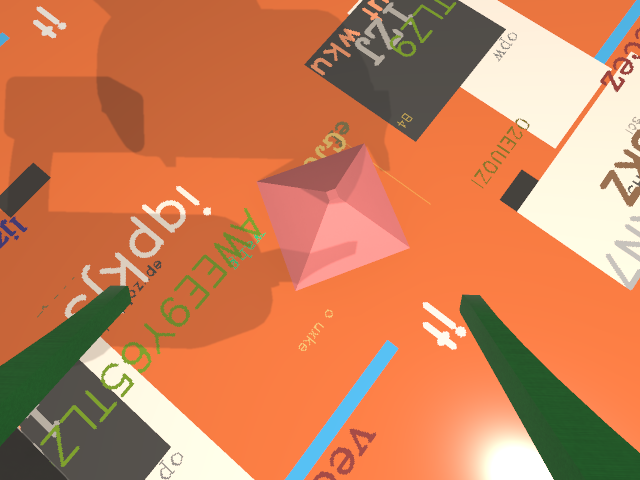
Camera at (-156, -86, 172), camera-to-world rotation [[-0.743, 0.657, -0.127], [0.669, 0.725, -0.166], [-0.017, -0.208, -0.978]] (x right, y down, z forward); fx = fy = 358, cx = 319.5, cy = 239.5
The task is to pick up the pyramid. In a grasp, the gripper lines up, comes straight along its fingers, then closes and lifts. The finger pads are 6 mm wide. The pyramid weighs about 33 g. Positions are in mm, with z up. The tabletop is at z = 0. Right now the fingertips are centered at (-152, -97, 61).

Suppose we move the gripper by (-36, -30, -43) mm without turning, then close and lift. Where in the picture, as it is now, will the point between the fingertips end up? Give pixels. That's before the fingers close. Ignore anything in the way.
(318, 198)

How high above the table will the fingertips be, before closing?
19 mm

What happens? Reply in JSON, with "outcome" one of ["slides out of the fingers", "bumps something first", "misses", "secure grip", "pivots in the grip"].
{"outcome": "slides out of the fingers"}

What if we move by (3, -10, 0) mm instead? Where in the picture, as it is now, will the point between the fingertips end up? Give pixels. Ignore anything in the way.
(264, 278)

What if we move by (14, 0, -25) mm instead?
(269, 326)

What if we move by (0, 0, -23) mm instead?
(299, 300)

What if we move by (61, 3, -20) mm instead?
(167, 432)
